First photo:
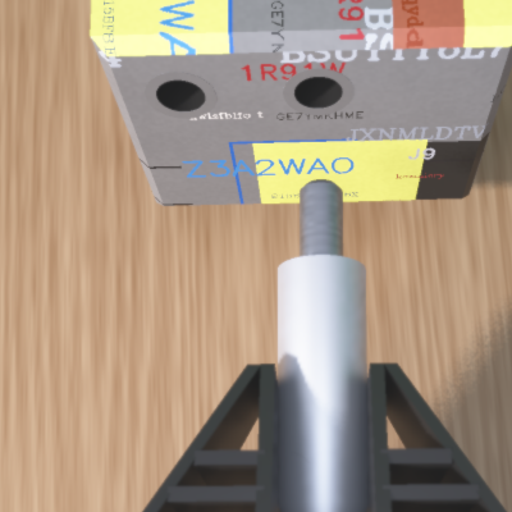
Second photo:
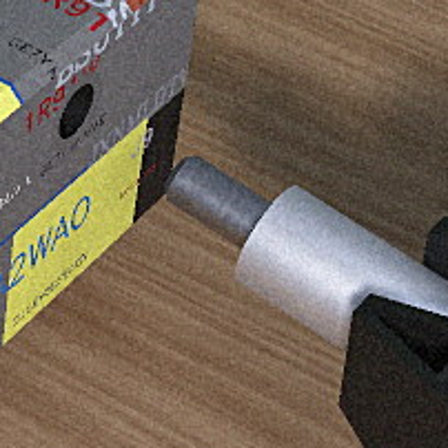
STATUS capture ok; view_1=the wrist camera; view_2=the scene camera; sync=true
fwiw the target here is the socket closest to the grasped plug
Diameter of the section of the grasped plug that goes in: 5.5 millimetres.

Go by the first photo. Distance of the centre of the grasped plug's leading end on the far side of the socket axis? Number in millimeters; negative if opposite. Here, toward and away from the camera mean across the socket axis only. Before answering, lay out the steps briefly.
The first photo: tip at (321, 185), socket at (318, 92)
The second photo: tip at (176, 174), socket at (76, 111)
Let g be the gap along the axis, d the offset away from the first photo's camera, and s the offset to the right in the first photo
s ≈ 0.0 mm
In the first photo it looks 10.7 mm out along the axis: 0.8 g + 0.6 d = 10.7
In the second photo it looks 0.9 mm across the axis (down is positive): 0.71 d - 0.7 s = 0.9
Solving: g = 12.4 mm, d = 1.3 mm
Final answer: 1.3
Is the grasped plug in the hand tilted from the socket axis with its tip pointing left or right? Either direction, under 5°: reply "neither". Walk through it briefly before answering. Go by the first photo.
Tip at (321, 185)
30 mm back along its center line: (322, 421)
If it were straight, that would be at (326, 415)
The difference has a component of 4.4 px left
At about 8.29 px/mm, that's 4.4 / 8.29 = 0.5 mm
Its back end leans asin(0.5 / 30) = 1° that way, so its tip points right
Final answer: neither
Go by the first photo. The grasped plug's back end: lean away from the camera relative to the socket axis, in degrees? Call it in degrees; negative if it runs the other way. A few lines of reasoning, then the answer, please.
If it were straight, the grasped plug would be seen about 59° from end-on
It's seen about 65° from end-on
Its back end leans 65 - 59 = 6° away from the camera, so its tip points toward the camera
Final answer: 6
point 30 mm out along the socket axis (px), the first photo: (324, 313)
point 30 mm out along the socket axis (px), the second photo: (331, 244)
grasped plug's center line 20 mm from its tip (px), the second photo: (344, 282)
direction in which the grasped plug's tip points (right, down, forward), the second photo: [-0.78, -0.50, 0.37]
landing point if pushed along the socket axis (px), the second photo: (75, 121)
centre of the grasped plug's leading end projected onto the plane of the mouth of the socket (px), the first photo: (318, 99)
